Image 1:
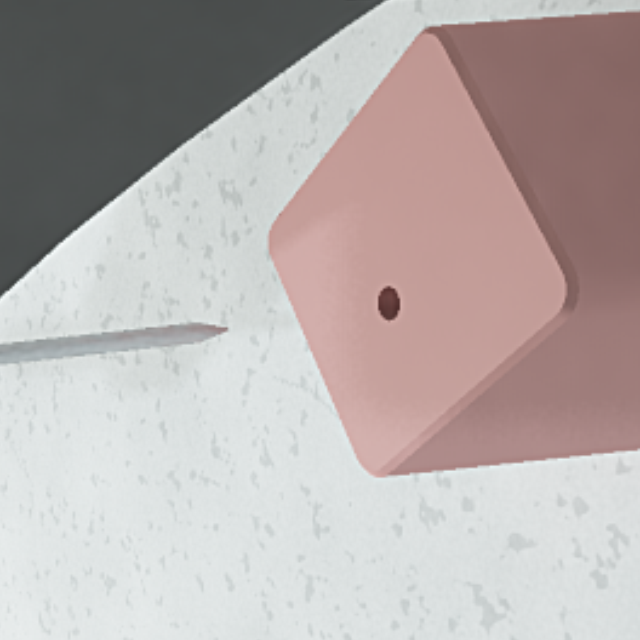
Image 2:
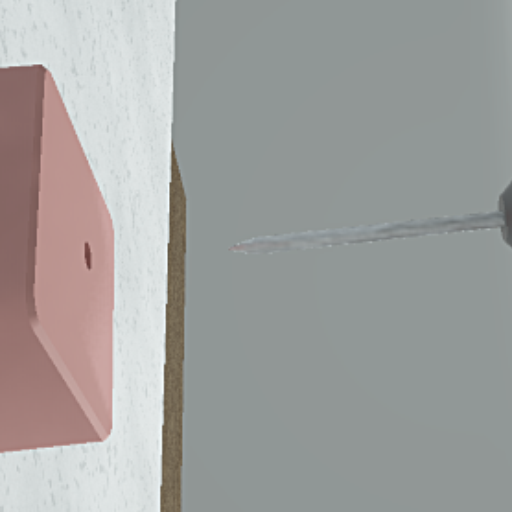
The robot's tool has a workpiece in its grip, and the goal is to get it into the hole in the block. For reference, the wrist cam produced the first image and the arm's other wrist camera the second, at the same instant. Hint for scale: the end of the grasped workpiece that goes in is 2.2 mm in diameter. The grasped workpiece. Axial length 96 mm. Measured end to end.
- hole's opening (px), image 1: (388, 303)
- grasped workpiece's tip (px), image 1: (228, 329)
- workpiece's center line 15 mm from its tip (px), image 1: (92, 344)
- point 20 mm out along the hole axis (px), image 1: (209, 320)
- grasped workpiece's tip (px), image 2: (229, 248)
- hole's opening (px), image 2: (88, 255)
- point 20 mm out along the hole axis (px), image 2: (250, 240)
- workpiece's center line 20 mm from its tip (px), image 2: (385, 231)
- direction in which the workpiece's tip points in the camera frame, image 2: [-0.99, 0.11, -0.12]
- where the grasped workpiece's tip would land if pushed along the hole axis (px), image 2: (91, 261)
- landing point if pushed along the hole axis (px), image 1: (380, 315)

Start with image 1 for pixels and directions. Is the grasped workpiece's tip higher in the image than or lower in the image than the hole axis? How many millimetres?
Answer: 1.1 mm lower

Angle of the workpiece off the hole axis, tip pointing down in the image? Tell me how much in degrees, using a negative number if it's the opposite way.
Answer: -1

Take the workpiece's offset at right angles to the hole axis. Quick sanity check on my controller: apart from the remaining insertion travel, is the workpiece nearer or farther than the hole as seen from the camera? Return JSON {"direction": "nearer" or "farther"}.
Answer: {"direction": "farther"}

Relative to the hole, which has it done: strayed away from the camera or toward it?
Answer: away

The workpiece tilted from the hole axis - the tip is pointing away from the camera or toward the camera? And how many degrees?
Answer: 0°
